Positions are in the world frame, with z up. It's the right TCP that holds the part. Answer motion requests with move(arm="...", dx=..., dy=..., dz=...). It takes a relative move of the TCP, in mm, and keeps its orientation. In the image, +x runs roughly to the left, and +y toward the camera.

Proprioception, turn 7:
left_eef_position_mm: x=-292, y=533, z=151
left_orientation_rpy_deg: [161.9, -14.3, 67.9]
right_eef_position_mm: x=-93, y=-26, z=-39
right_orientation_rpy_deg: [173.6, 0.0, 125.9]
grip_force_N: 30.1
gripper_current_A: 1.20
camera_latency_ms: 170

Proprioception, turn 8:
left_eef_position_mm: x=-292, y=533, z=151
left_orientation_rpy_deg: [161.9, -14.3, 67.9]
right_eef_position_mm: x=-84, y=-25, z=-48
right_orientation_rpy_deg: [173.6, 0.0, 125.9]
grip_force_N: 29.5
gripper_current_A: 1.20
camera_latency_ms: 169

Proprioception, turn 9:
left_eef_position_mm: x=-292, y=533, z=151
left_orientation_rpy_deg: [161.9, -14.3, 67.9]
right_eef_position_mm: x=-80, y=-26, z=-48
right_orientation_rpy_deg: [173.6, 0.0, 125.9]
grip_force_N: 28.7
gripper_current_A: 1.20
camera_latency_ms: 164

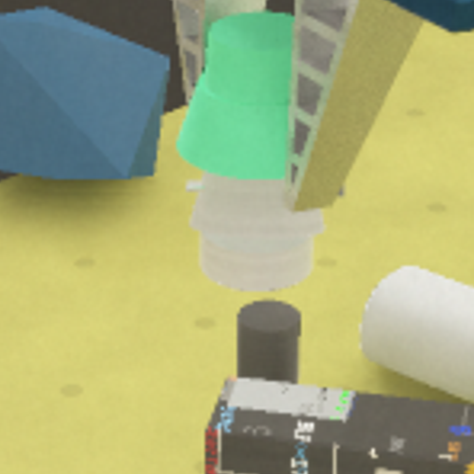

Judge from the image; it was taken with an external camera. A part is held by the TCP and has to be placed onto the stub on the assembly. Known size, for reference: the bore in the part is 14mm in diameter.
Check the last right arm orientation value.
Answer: [173.6, 0.0, 125.9]

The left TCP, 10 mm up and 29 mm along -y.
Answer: move(arm="left", dx=0, dy=-29, dz=10)

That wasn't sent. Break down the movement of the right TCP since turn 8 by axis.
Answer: x=4, y=-1, z=0
